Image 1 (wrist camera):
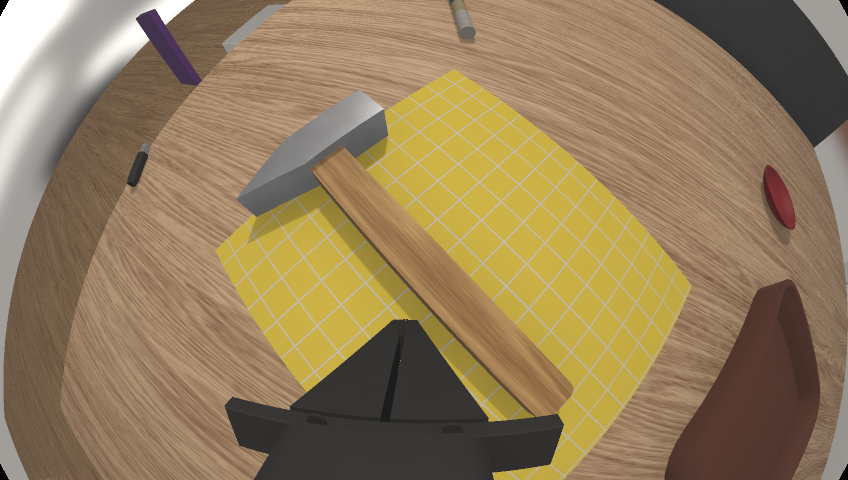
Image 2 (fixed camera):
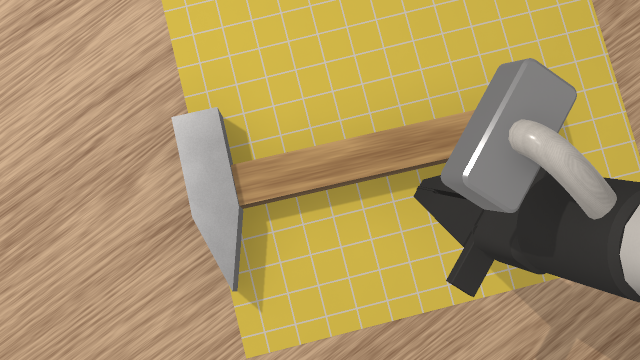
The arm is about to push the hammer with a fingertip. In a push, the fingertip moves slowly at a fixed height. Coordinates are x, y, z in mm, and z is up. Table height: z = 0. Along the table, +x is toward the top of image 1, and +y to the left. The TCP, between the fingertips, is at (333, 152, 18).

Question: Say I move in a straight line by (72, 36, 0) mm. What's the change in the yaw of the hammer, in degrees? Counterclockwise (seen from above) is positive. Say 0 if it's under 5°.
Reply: 11
